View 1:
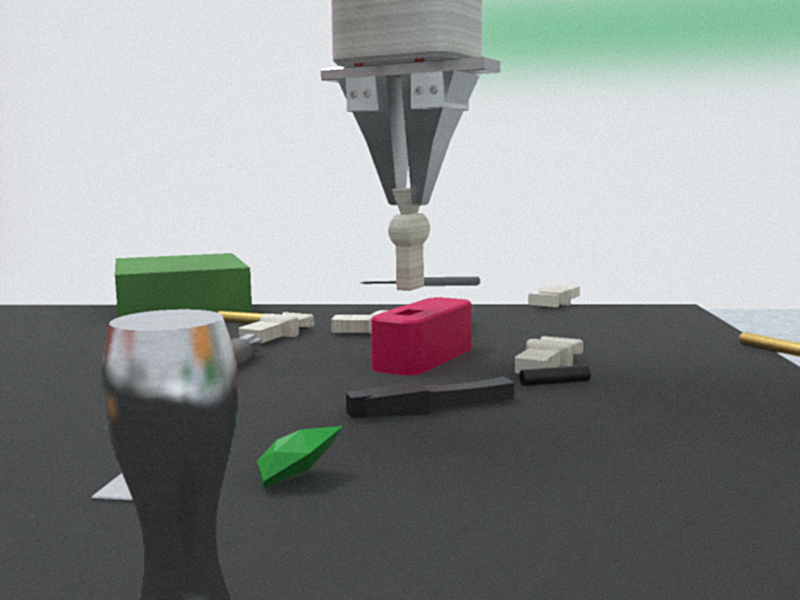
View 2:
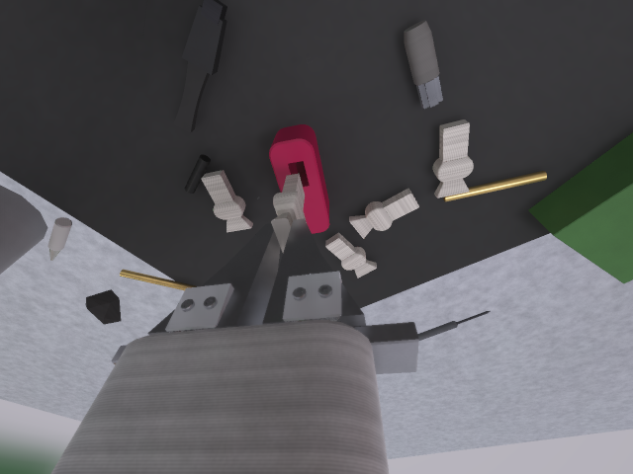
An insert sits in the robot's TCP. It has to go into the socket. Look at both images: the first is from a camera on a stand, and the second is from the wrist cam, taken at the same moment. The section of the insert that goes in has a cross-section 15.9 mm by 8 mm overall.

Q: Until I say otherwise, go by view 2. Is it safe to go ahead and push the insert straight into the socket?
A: Yes. It's lined up and straight, so slide it straight in.
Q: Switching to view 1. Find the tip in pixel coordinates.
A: [410, 288]
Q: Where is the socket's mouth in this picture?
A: [408, 312]
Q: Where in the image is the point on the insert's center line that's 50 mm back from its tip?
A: [409, 193]
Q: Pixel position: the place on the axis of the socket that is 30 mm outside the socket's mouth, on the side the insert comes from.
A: [408, 256]
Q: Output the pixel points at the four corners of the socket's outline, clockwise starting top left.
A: [392, 314], [408, 308], [425, 310], [409, 315]
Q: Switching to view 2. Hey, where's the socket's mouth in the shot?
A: [298, 175]
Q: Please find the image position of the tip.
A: [296, 185]
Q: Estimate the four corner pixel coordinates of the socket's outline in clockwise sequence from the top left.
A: [287, 163], [303, 161], [309, 185], [294, 188]
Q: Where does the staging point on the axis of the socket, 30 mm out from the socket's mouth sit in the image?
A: [294, 199]
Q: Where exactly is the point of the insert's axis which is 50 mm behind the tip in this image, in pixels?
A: [286, 235]
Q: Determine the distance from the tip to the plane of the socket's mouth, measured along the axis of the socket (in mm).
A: 12.6 mm
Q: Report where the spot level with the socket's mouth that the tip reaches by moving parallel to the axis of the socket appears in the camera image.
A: [297, 175]
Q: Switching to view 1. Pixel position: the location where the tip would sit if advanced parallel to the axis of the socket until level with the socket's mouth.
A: [410, 312]
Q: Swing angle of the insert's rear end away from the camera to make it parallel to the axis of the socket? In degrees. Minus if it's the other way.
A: 0
